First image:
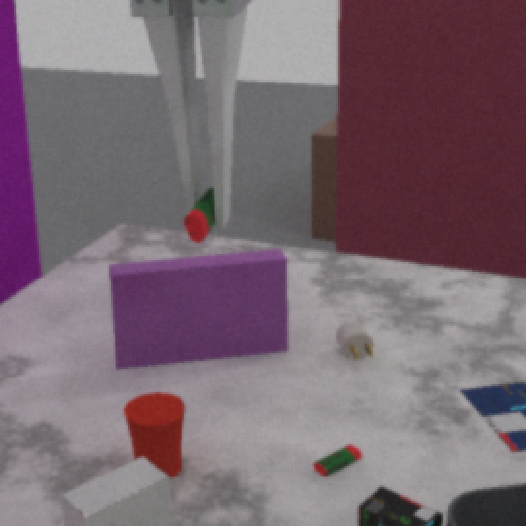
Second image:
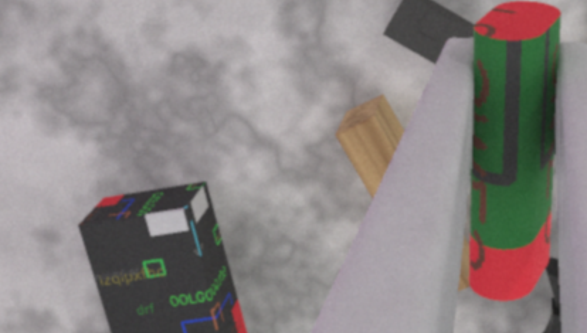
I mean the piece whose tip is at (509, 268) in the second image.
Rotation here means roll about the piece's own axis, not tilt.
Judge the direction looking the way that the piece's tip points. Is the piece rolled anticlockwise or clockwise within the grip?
Clockwise
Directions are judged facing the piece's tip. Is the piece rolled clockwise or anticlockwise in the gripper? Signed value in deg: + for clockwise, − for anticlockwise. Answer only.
-18
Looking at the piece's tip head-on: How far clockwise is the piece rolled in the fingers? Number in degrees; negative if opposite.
-18
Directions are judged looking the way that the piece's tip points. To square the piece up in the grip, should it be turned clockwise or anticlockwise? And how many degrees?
Anticlockwise, 18°
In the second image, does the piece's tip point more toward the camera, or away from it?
Away
